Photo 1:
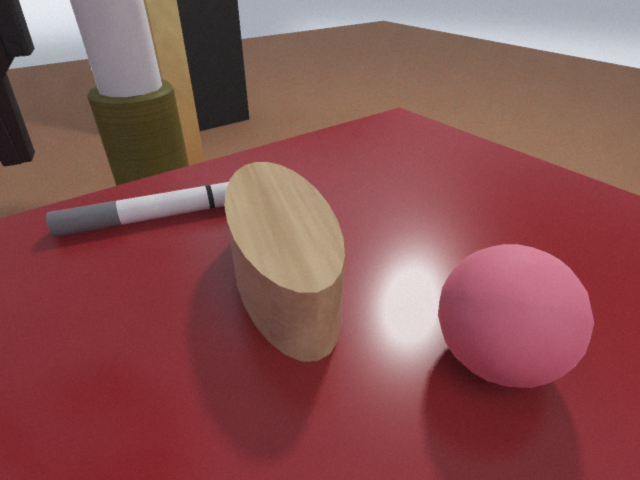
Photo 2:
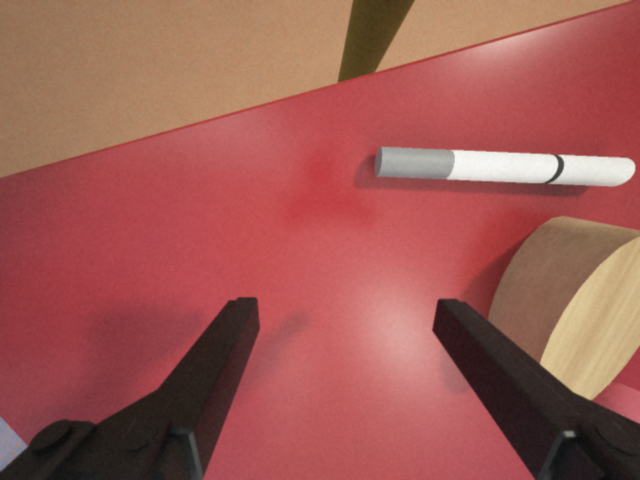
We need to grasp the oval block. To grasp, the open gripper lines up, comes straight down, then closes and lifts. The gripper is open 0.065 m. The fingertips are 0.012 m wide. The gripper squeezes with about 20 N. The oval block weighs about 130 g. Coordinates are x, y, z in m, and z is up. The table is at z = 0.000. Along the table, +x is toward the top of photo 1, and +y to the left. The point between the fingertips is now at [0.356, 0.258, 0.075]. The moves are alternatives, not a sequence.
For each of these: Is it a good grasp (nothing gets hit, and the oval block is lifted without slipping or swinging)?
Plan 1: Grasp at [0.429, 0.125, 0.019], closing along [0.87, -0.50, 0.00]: No.
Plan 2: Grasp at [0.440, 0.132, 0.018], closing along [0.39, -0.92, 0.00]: No.
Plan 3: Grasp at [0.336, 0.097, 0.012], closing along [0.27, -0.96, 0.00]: Yes.
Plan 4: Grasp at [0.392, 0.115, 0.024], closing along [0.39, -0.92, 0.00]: Yes.
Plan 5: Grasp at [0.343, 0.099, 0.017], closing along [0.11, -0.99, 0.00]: Yes.
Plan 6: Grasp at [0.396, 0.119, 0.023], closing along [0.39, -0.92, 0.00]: Yes.
